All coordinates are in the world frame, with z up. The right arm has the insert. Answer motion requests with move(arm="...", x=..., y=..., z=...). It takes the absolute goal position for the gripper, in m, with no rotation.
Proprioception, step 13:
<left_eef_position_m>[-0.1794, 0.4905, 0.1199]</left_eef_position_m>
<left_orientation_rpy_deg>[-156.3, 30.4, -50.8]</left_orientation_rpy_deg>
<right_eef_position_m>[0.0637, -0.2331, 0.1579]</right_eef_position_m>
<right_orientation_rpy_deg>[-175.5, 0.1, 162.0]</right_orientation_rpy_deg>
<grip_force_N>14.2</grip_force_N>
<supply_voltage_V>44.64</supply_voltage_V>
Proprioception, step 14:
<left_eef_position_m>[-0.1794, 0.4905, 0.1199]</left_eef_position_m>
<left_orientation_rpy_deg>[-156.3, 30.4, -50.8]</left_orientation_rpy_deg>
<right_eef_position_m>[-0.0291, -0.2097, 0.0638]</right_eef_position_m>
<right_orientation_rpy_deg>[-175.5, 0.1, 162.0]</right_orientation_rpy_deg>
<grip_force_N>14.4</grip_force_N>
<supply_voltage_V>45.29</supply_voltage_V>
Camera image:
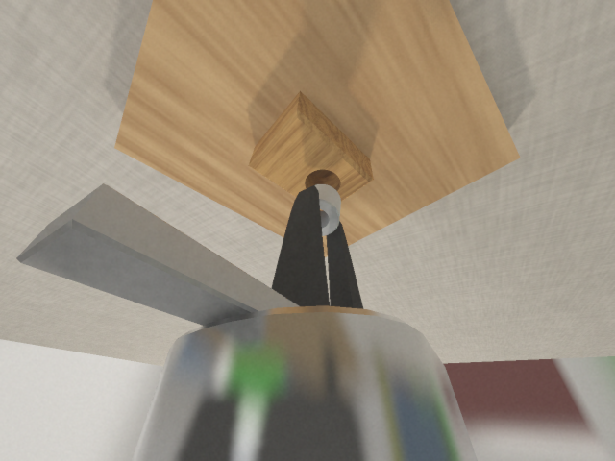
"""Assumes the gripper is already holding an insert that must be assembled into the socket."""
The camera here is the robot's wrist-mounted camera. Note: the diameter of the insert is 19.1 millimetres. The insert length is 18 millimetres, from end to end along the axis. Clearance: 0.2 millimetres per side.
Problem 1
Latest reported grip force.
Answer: 14.4 N

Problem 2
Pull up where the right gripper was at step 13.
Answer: [0.0637, -0.2331, 0.1579]

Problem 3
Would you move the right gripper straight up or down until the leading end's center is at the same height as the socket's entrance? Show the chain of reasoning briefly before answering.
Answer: Now at [-0.0291, -0.2097, 0.0638]
Move by [0.0000, 0.0000, -0.0135]
x: -0.0291 + 0.0000 = -0.0291
y: -0.2097 + 0.0000 = -0.2097
z: 0.0638 - 0.0135 = 0.0503
Answer: move(arm="right", x=-0.0291, y=-0.2097, z=0.0503)

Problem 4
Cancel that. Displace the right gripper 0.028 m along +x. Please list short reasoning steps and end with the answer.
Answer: Now at [-0.0291, -0.2097, 0.0638]
Move by [0.0280, 0.0000, 0.0000]
x: -0.0291 + 0.0280 = -0.0011
y: -0.2097 + 0.0000 = -0.2097
z: 0.0638 + 0.0000 = 0.0638
Answer: move(arm="right", x=-0.0011, y=-0.2097, z=0.0638)
